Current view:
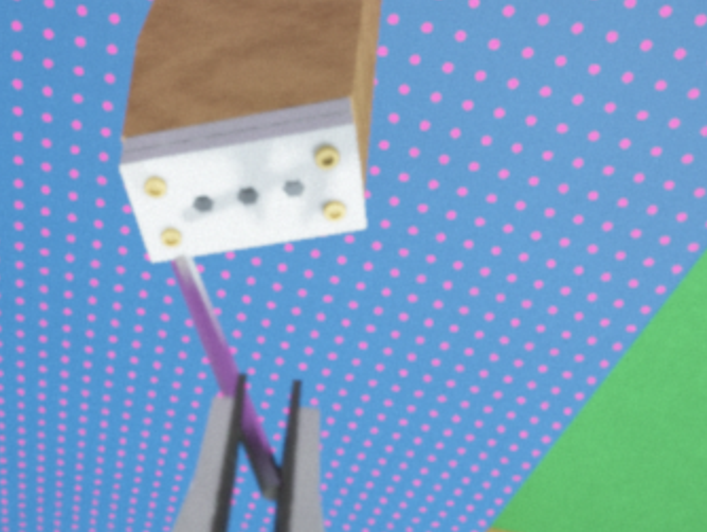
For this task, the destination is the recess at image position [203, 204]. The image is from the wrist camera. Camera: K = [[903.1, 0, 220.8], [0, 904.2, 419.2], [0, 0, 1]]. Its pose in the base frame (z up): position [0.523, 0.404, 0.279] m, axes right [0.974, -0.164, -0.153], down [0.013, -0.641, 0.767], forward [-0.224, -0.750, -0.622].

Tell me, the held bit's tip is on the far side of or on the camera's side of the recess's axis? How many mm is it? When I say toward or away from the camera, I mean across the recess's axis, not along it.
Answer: Far side, 4.6 mm
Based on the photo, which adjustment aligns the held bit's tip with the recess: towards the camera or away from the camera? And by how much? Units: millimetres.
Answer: Towards, 4.6 mm
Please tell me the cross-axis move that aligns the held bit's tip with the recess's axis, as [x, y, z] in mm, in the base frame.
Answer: [4.5, 3.7, -0.7]
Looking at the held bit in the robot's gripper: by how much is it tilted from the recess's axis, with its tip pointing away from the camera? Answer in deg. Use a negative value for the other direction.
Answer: 4
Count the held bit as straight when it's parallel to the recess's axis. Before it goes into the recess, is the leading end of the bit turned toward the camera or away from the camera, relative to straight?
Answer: away
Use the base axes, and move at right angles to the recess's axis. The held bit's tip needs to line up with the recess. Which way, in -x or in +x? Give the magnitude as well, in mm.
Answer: +x, 4.5 mm
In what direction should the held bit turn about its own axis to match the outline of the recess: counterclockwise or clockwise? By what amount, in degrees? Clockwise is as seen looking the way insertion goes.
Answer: Unclear from this view: somewhere between 12° clockwise and 17° counterclockwise. A closer look or another angle would help.
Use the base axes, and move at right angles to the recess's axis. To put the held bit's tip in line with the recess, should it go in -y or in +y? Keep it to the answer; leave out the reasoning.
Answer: +y
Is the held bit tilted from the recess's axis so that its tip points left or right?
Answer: Left
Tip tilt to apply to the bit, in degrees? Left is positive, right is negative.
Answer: -16°
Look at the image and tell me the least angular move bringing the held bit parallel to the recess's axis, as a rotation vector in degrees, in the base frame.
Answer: [0, -17, 0]
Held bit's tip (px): (181, 260)
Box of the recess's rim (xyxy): [191, 194, 214, 213]
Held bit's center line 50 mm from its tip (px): (258, 451)
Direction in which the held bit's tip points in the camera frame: [-0.27, -0.70, 0.67]
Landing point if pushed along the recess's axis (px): (183, 222)
